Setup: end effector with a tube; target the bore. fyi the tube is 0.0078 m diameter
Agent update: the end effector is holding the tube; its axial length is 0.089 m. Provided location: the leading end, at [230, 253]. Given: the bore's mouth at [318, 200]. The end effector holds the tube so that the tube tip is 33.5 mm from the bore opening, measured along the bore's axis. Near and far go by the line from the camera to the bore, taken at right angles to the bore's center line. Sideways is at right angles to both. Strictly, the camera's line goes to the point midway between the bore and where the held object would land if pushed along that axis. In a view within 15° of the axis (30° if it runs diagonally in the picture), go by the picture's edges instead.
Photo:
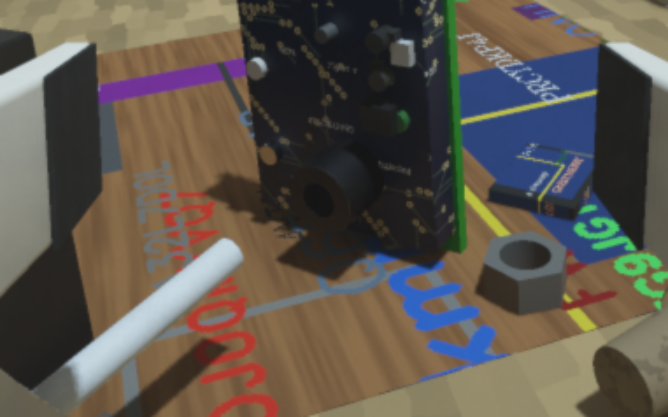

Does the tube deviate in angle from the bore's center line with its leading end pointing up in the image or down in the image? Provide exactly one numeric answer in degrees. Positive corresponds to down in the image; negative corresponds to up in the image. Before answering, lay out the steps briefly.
Leading end at [230, 253]
30 mm back along its center line: [132, 334]
If it were straight, that would be at [132, 329]
The difference has a component of 3.4 px down in the image
At about 4.97 px/mm, that's 3.4 / 4.97 = 0.7 mm
Its rear end leans asin(0.7 / 30) = 1° that way, so its leading end points up in the image
=> -1

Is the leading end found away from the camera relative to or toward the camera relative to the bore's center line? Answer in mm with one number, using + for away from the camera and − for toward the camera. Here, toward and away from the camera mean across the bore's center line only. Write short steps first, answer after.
Leading end at [230, 253], bore at [318, 200]
Gap along the axis ≈ 33.5 mm
Pushed straight in, it lands at [316, 186]
Its miss has a component of 6.5 px toward the camera
Scale that way ≈ 2.63 px/mm
Offset = 6.5 / 2.63 = 2.5 mm
=> -2.5

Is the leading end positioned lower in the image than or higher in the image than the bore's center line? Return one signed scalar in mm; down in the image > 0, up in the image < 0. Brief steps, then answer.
Leading end at [230, 253], bore at [318, 200]
Gap along the axis ≈ 33.5 mm
Pushed straight in, it lands at [316, 186]
Its miss has a component of 12.6 px up in the image
Scale that way ≈ 3.89 px/mm
Offset = 12.6 / 3.89 = 3.2 mm
=> -3.2
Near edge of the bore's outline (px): [328, 192]
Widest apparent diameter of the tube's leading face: 34 px
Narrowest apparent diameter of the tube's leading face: 19 px
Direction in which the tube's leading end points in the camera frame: [0.57, -0.33, 0.75]
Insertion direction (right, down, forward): [0.56, -0.29, 0.78]
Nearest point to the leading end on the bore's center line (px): [233, 269]
